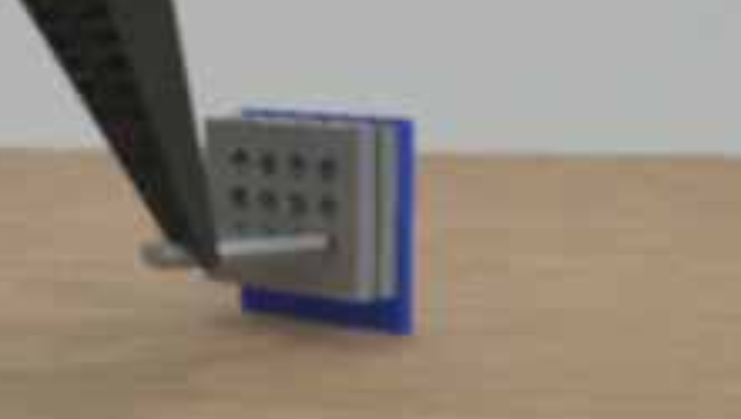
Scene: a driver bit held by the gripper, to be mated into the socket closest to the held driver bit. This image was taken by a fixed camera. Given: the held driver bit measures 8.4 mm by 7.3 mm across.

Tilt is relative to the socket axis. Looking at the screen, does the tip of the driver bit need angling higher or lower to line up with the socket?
Higher

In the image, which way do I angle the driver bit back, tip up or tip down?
Tip up

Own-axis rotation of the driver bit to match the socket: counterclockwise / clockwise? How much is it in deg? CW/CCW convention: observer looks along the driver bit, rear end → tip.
Can't tell exactly from this view: probably between 24.0 deg clockwise and 19.0 deg counterclockwise. A closer look or another angle would help.

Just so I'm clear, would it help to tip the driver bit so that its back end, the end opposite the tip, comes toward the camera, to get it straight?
Yes

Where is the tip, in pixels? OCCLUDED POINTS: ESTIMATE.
(323, 245)

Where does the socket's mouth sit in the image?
(326, 246)

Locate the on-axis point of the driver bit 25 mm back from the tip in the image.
(258, 250)

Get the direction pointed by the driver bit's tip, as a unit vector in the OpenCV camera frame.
[0.82, -0.07, 0.57]

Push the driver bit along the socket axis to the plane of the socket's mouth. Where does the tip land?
(329, 245)
